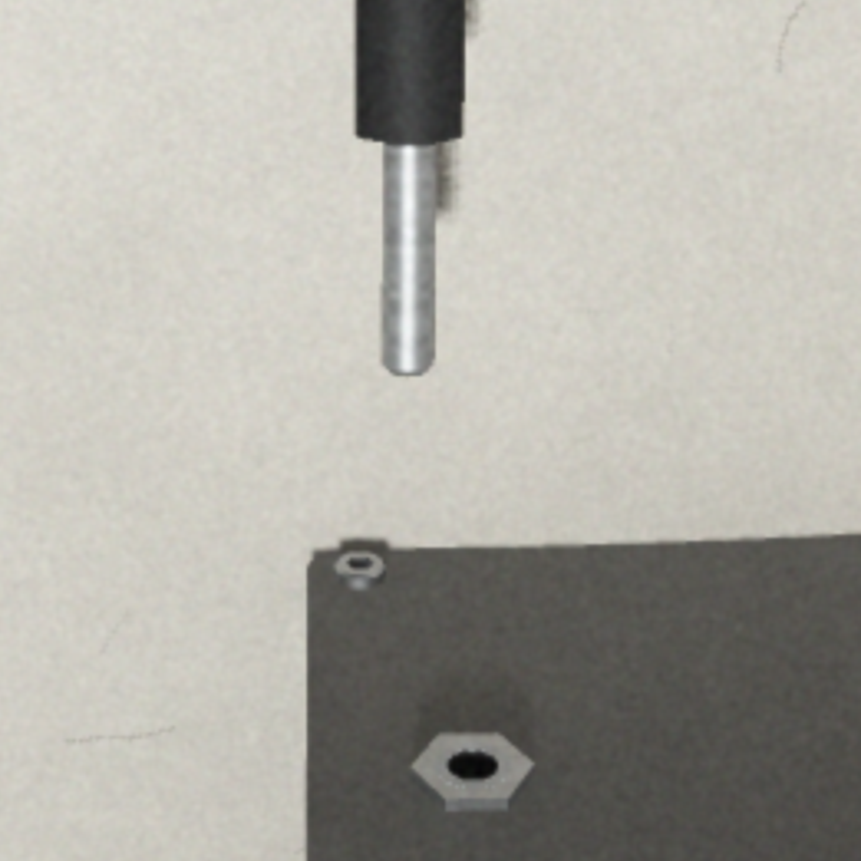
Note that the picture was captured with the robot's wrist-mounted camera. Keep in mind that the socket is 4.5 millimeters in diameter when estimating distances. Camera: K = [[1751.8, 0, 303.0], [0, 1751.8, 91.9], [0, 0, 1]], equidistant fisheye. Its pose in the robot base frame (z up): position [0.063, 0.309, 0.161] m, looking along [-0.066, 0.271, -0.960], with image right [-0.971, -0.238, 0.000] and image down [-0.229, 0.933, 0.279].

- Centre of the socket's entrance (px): (472, 765)
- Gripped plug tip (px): (407, 371)
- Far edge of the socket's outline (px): (473, 750)
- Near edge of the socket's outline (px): (472, 781)
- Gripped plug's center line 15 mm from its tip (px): (409, 175)
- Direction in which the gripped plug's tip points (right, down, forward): [0.00, 0.99, 0.13]
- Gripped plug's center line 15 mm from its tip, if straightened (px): (412, 183)

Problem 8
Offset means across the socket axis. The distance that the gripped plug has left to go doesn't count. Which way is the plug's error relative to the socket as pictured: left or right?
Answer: Left

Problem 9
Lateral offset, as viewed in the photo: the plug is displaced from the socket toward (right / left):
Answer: Left

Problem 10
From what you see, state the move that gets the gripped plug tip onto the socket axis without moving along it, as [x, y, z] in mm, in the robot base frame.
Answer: [-6.6, -1.6, -2.4]

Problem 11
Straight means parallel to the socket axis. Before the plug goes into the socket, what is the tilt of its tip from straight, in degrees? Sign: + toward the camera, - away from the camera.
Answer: +9°

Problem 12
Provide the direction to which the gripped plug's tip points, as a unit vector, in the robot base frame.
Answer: [-0.24, 0.96, 0.15]

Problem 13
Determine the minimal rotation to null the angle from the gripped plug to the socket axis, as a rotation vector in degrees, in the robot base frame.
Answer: [-9, -2, 0]

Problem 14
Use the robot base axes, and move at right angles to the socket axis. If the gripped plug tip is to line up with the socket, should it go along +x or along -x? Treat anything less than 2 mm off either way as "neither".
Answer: -x

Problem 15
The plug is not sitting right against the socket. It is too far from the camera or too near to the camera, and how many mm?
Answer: Too near to the camera, by 3.0 mm.

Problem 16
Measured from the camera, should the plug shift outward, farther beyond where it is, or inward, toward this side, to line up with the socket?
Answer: Outward

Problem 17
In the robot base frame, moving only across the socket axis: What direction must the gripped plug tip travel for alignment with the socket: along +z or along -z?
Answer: -z
